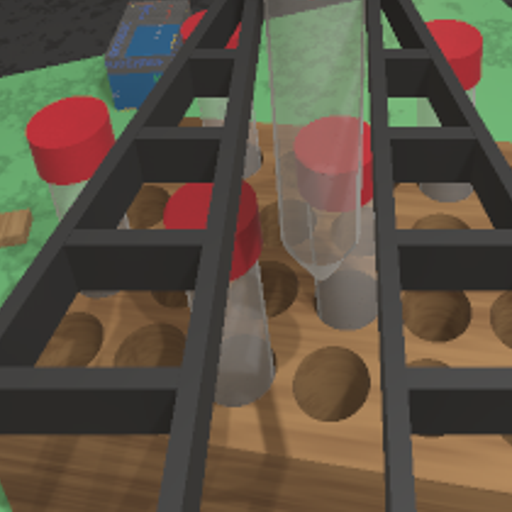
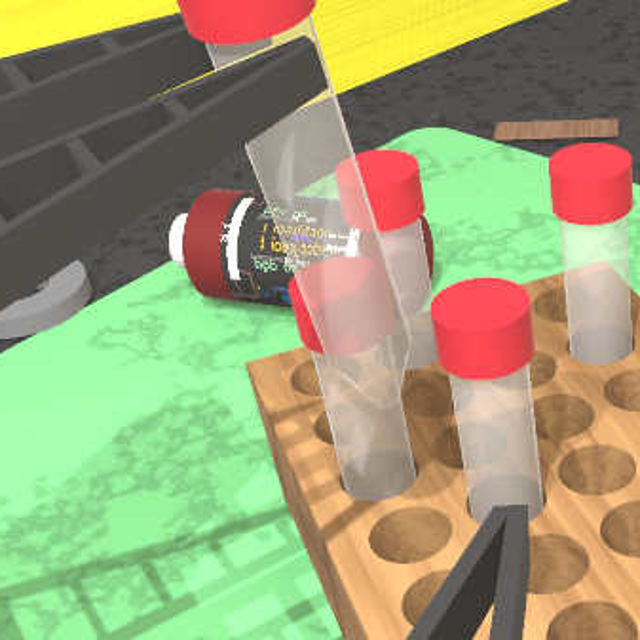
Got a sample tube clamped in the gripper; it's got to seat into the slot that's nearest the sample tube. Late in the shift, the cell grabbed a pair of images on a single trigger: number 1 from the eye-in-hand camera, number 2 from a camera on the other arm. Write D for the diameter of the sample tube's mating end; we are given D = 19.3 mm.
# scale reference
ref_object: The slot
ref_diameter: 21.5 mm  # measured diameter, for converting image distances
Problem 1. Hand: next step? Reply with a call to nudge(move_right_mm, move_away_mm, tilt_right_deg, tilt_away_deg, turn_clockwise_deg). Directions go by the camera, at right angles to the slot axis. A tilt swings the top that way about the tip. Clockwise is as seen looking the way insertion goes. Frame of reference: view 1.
nudge(-0.2, -1.1, -2, 8, 0)
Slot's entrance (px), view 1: (331, 382)
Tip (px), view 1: (321, 271)
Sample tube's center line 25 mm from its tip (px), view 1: (319, 208)
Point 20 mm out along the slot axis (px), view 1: (326, 333)
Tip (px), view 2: (388, 402)
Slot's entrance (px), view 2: (410, 534)
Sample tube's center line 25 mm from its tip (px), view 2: (360, 321)
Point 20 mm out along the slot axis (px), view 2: (398, 474)
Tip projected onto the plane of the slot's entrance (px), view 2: (414, 532)
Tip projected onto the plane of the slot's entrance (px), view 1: (331, 378)
